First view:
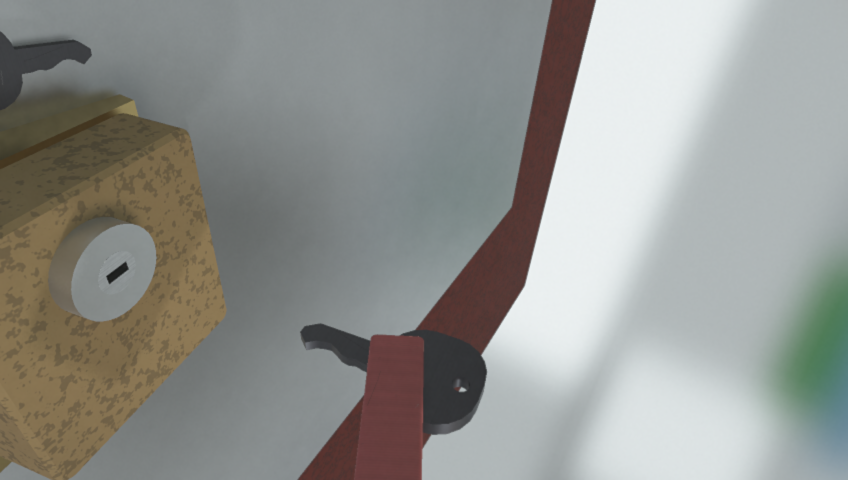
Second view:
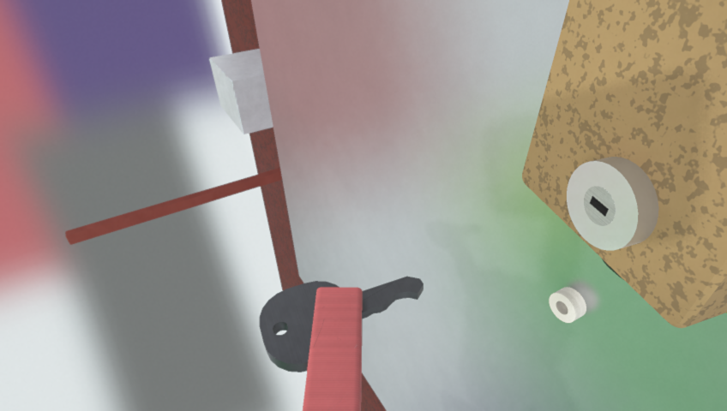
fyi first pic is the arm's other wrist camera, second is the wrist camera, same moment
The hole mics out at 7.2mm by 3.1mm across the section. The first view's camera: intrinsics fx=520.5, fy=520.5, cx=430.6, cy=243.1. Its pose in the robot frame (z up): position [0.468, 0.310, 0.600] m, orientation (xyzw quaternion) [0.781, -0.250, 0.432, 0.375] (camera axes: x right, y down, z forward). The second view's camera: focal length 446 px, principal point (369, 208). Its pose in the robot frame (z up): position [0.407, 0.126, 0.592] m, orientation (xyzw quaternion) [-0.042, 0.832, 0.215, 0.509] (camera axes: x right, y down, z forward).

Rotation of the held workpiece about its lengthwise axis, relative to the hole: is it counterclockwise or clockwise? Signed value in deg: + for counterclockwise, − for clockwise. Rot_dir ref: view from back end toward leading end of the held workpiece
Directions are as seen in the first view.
1
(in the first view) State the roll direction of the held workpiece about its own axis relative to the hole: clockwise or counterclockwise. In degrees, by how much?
1° counterclockwise
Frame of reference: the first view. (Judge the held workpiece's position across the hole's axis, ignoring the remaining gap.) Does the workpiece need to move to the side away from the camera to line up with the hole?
Yes
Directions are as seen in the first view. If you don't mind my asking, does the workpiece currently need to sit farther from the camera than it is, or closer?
farther
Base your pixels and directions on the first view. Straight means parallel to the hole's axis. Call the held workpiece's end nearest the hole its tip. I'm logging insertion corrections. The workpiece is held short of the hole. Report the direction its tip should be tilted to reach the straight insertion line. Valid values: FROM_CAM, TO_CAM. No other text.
TO_CAM
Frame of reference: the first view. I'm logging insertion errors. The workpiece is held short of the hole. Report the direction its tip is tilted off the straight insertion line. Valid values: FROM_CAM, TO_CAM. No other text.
FROM_CAM
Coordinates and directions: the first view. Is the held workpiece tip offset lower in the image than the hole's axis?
no
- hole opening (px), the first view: (117, 272)
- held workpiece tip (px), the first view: (302, 332)
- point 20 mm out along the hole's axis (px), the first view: (176, 293)
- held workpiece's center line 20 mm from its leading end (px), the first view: (377, 359)
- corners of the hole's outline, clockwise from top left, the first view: (105, 276), (125, 261), (128, 269), (108, 284)
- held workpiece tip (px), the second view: (421, 284)
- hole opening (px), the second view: (598, 206)
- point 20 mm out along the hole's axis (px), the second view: (545, 219)
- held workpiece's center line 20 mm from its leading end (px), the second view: (355, 307)
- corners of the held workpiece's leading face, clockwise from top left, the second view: (420, 278), (423, 283), (423, 290), (419, 285)
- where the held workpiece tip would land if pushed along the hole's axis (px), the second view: (601, 235)
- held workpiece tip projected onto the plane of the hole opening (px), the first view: (94, 261)
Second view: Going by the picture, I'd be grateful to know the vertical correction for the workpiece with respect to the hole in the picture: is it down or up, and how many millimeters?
Up, 9.1 mm
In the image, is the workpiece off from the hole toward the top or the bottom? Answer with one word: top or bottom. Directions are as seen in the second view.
bottom
